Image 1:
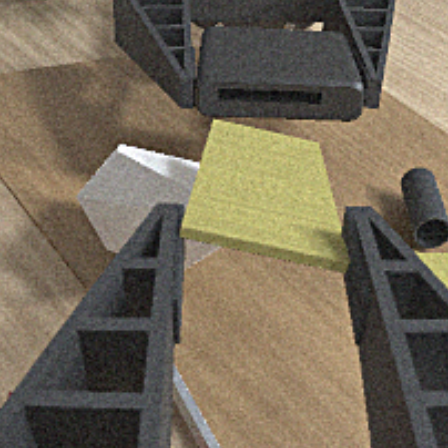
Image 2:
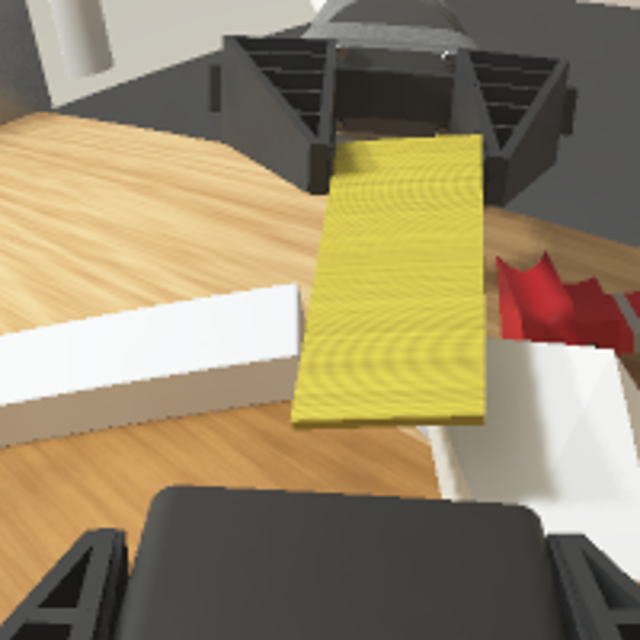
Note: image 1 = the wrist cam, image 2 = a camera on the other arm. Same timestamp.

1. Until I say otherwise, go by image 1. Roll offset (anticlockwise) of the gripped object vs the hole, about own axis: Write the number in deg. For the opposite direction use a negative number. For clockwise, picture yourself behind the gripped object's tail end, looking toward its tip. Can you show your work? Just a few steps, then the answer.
Across its tip, its midline runs from (212,122) to (317,146)
Matched to the hole, that would run from (211,131) to (319,137)
So it's rolled about 10° clockwise
=> -10
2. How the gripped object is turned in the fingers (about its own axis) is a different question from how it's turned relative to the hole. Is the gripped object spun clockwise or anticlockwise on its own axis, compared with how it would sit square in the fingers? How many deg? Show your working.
Across its tip, its midline runs from (212,122) to (317,146)
Square in the fingers, that would run from (211,132) to (319,136)
So it's rolled about 11° clockwise
=> 11 degrees clockwise
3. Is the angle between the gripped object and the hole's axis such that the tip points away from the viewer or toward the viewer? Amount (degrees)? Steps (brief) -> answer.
If it were straight, the gripped object would be seen about 30° from end-on
It's seen about 14° from end-on
Its tail end leans 30 - 14 = 16° toward the viewer, so its tip points away from the viewer
=> 16 degrees away
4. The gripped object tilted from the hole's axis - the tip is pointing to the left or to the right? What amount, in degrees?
1 degree right
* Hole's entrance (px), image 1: (269,96)
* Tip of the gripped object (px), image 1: (265,134)
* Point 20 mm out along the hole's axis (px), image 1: (272,123)
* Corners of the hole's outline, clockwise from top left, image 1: (218,88), (321,92), (320,104), (217,100)
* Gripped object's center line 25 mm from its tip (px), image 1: (265,155)
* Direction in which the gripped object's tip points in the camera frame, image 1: [0.01, -0.40, 0.92]
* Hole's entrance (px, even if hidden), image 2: (372,524)
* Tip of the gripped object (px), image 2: (387,422)
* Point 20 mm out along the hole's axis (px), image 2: (372,453)
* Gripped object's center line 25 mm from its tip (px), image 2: (394,328)
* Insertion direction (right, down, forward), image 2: [-0.02, 0.65, -0.76]
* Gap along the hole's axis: 28.9 mm
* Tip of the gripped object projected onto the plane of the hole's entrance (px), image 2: (389,521)
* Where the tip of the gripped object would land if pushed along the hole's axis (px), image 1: (262,94)
